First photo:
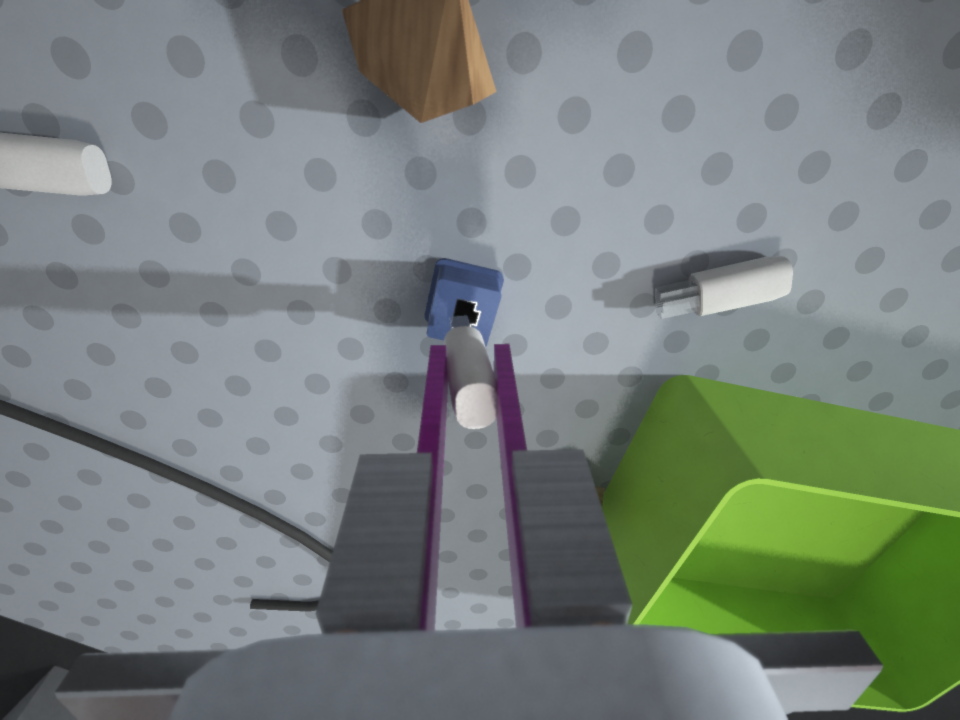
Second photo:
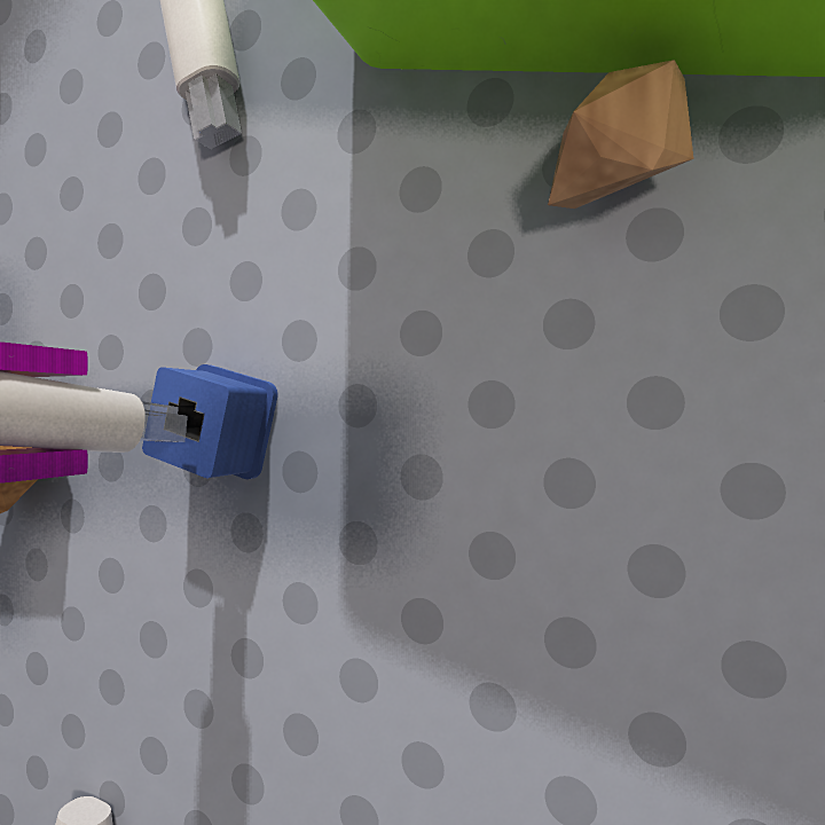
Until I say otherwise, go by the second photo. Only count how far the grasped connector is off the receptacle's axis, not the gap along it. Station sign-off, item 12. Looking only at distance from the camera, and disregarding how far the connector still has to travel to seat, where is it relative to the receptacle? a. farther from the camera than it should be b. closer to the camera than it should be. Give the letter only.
b
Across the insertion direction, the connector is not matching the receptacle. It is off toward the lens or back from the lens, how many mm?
Toward the lens, 2 mm.
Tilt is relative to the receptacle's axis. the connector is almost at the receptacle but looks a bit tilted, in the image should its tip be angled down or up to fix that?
its tip should be angled up.
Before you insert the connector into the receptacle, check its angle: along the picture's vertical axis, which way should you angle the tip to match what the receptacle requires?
Up
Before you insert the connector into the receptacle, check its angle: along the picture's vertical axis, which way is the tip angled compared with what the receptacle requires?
Down
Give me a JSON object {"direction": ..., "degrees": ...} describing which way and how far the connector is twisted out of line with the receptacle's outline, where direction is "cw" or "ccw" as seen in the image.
{"direction": "ccw", "degrees": 15}
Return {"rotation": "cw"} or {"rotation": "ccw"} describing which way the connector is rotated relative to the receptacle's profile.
{"rotation": "ccw"}
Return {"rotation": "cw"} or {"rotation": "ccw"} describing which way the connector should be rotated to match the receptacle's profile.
{"rotation": "cw"}
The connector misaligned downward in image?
Yes
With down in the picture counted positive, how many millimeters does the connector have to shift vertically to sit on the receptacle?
-2 mm
